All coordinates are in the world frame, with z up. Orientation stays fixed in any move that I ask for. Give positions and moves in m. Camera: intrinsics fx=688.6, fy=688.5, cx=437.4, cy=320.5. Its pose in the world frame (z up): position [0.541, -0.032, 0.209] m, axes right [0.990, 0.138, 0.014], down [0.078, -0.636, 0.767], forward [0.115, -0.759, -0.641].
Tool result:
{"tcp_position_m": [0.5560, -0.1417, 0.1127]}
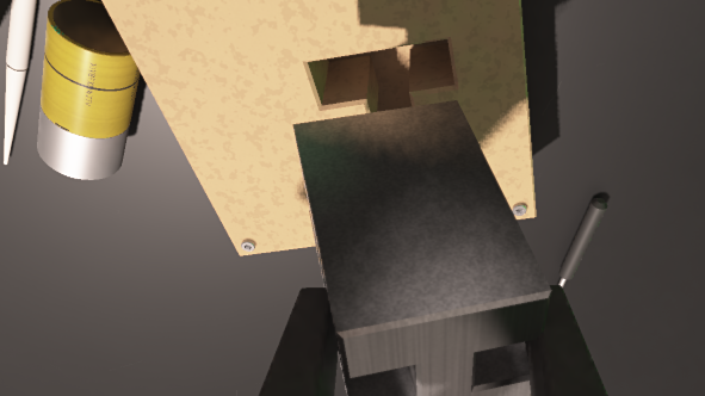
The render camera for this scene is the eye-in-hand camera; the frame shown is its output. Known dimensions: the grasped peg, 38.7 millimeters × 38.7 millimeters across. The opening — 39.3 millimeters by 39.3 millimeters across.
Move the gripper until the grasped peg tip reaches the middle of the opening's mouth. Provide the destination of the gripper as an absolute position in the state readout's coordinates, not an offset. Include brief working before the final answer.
Now at [0.5560, -0.1417, 0.1127]
Move by [0.0021, -0.0057, -0.0366]
x: 0.5560 + 0.0021 = 0.5581
y: -0.1417 - 0.0057 = -0.1474
z: 0.1127 - 0.0366 = 0.0761
=> [0.5581, -0.1474, 0.0761]

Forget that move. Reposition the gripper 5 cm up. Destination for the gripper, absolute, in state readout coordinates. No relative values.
[0.5560, -0.1417, 0.1627]
